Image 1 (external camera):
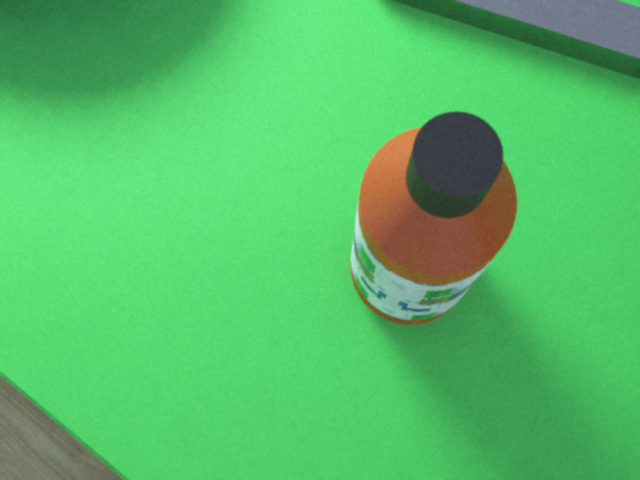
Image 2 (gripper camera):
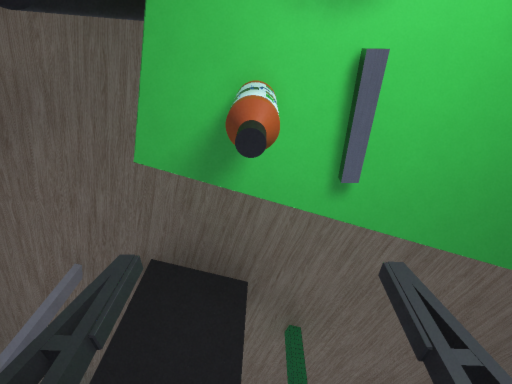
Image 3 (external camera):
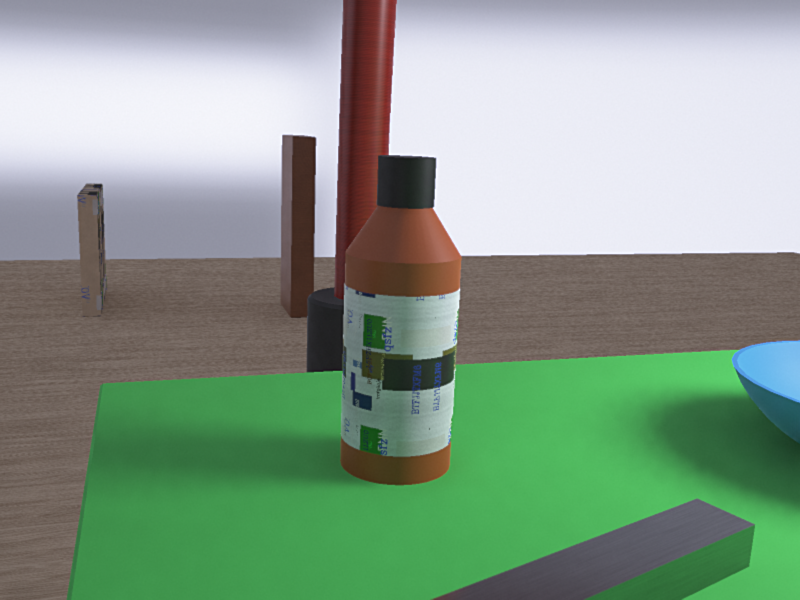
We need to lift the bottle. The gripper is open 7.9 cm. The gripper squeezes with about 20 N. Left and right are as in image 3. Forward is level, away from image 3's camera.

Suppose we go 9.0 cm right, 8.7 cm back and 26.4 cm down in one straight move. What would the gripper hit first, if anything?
Nothing
